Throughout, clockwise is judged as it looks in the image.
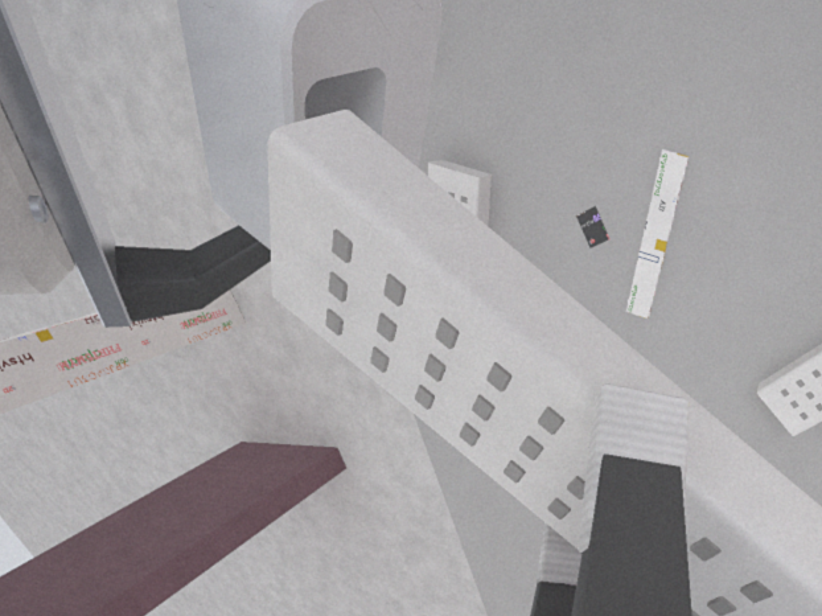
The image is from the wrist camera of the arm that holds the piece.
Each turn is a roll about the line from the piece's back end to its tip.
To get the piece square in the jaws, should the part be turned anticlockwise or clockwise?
anticlockwise
